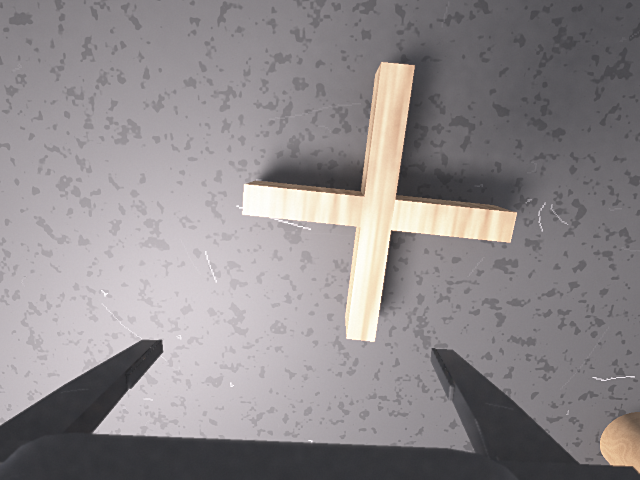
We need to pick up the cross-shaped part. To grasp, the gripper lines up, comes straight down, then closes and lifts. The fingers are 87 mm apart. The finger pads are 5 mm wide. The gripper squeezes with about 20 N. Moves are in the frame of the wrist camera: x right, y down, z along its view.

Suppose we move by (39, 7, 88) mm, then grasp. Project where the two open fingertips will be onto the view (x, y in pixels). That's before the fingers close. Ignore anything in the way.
(297, 314) and (453, 319)

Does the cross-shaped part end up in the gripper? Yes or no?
Yes
